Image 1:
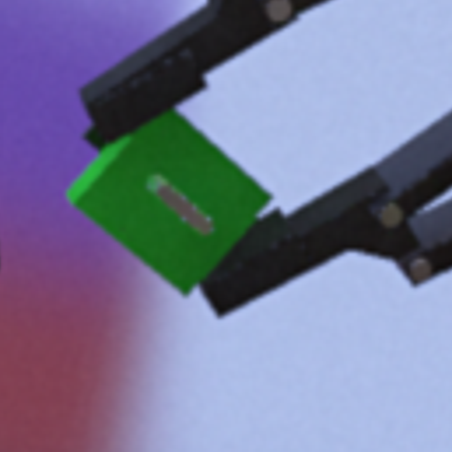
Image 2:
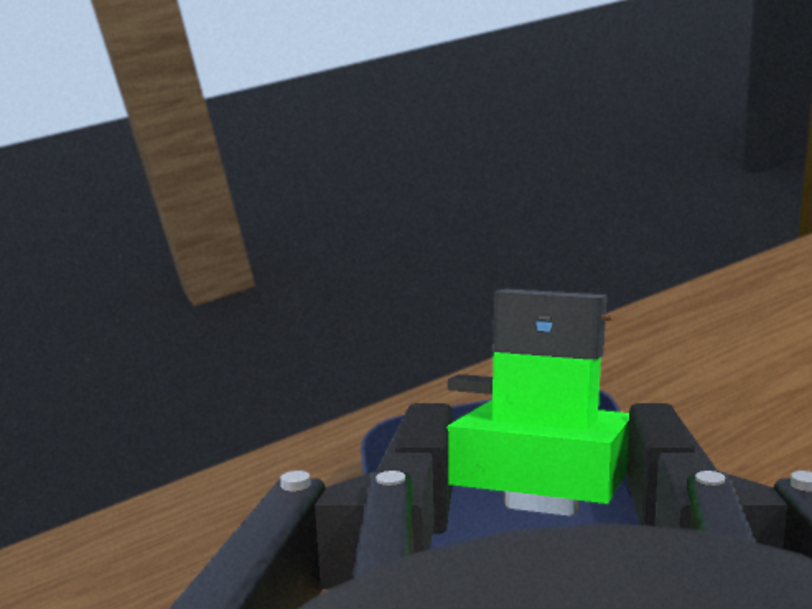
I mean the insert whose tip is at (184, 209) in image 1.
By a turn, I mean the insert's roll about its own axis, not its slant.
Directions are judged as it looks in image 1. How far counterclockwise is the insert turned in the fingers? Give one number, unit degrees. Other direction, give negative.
16
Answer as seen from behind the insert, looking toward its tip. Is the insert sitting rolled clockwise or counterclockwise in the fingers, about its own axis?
clockwise
